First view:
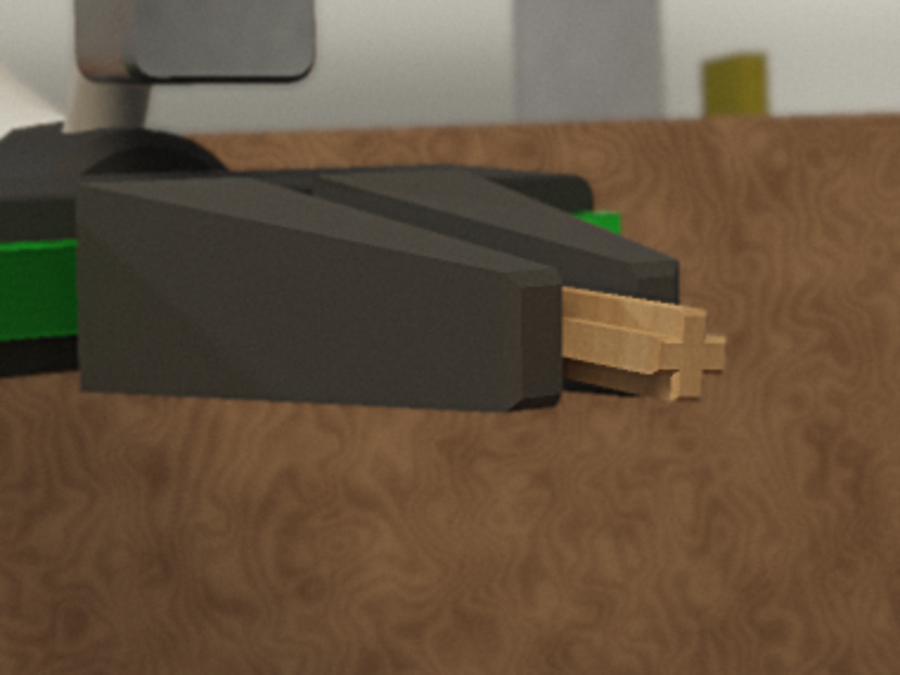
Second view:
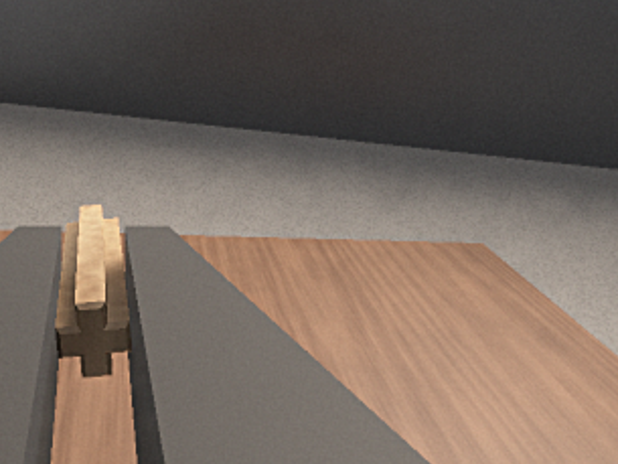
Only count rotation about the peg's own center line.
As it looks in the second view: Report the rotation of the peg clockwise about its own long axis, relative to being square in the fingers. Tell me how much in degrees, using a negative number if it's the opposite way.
-5

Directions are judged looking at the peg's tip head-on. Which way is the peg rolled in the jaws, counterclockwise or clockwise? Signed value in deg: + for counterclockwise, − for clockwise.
-5

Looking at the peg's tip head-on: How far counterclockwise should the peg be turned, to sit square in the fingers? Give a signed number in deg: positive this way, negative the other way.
5

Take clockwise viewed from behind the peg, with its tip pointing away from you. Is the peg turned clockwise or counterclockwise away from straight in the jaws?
Counterclockwise
